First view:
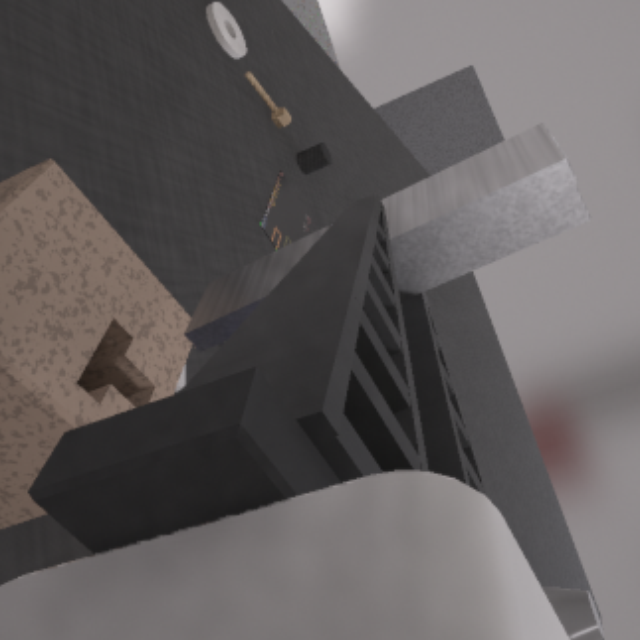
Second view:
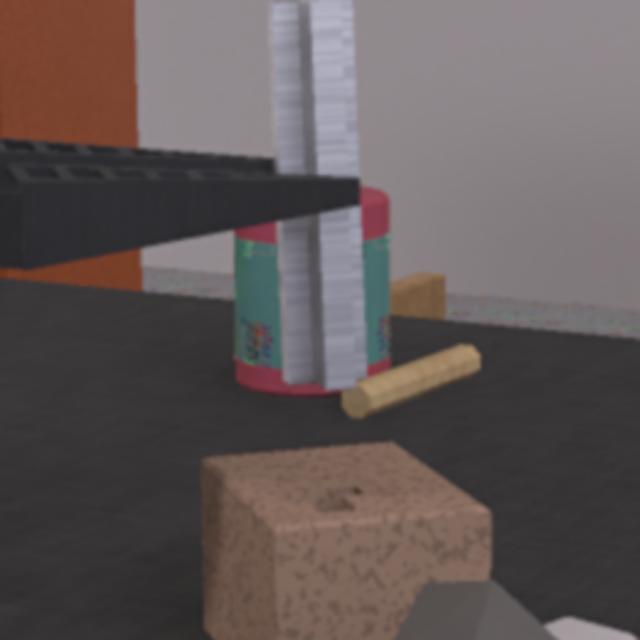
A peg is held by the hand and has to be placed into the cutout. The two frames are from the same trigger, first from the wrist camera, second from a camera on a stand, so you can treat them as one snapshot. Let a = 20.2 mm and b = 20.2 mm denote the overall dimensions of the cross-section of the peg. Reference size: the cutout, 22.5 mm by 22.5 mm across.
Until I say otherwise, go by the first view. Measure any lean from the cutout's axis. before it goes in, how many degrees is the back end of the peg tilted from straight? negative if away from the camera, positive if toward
+3°
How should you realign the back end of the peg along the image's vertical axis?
Tilt it down
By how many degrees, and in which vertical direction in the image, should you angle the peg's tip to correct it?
3° up
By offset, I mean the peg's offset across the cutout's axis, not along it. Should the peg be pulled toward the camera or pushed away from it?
pulled
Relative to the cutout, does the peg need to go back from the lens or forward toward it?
Forward toward the lens, 1.3 mm.
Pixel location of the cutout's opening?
(124,375)
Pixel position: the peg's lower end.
(219,334)
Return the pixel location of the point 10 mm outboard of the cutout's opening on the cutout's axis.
(154,363)
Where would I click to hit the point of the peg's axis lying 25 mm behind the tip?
(300,298)
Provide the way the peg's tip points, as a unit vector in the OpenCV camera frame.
[-0.87, 0.42, 0.24]
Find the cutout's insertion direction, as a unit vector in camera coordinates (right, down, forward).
[-0.91, 0.37, 0.20]
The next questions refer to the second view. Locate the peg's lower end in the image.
(331,384)
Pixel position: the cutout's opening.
(326,499)
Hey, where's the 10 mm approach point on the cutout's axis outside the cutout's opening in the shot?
(326,461)
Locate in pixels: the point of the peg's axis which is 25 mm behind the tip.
(327,285)
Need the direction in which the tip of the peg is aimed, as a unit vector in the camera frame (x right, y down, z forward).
[0.06, 0.99, 0.14]
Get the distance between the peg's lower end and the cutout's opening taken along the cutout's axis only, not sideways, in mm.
29.8
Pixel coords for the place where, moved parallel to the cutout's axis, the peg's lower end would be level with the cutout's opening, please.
(332,499)
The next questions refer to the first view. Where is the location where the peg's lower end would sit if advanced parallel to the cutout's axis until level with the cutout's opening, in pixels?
(126,370)
